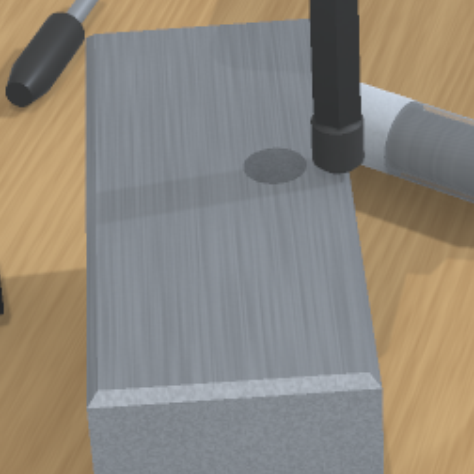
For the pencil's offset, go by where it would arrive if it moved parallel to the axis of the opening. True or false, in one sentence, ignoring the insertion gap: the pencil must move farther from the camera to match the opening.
True, it must move farther from the camera.
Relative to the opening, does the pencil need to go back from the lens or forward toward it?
Back from the lens, 1.7 mm.
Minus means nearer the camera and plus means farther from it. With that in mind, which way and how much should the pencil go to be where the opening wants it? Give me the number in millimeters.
+1.7 mm
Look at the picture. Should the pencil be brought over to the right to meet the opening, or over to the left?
left
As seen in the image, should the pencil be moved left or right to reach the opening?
Left
